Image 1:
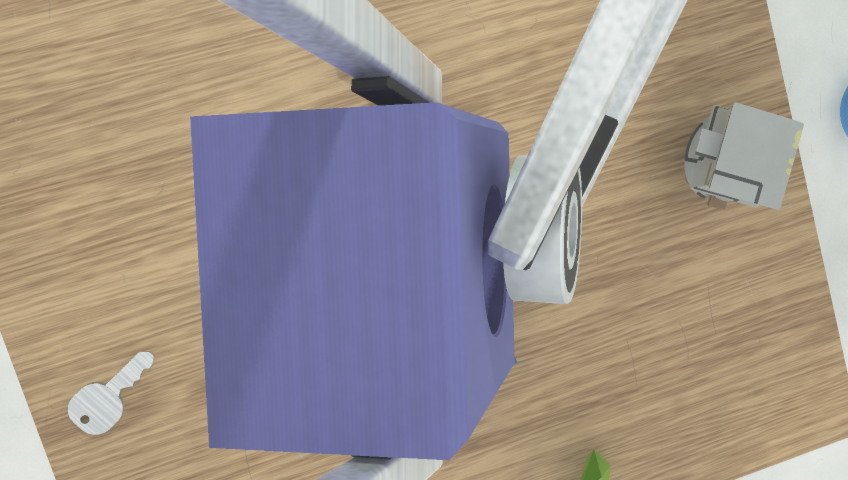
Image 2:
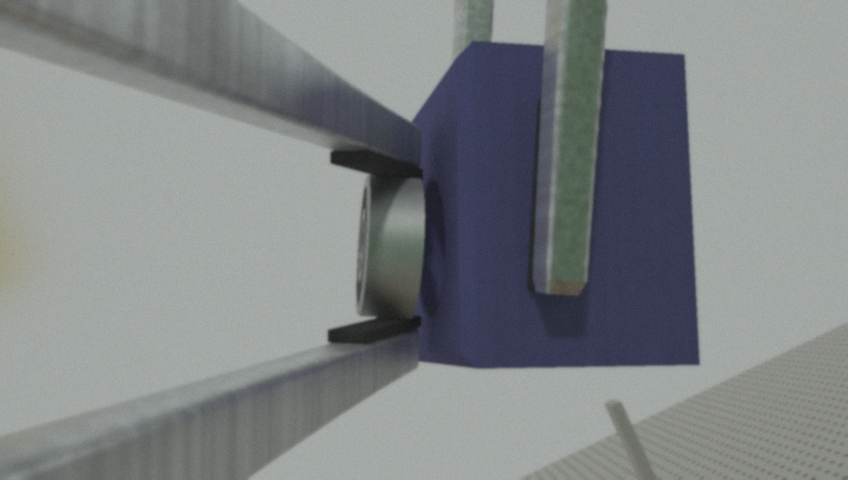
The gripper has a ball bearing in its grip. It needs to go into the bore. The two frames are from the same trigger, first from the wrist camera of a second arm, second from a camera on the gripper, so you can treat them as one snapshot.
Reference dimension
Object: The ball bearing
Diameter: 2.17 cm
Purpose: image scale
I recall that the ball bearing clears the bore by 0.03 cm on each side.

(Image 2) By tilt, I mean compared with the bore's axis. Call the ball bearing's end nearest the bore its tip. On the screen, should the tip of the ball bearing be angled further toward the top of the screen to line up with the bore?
Yes

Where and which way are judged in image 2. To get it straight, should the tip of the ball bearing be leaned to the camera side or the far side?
Lean it 4° to the far side.

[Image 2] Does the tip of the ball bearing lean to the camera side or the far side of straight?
It leans to the camera side, by 4°.

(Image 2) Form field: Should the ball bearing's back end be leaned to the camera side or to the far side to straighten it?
The back end should be leaned 4° to the camera side.

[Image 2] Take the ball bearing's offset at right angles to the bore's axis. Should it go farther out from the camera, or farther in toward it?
Farther out from the camera, 4.8 mm.

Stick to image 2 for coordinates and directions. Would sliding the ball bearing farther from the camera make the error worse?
No

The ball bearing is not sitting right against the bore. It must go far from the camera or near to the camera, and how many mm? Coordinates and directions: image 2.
Far from the camera, by 4.8 mm.
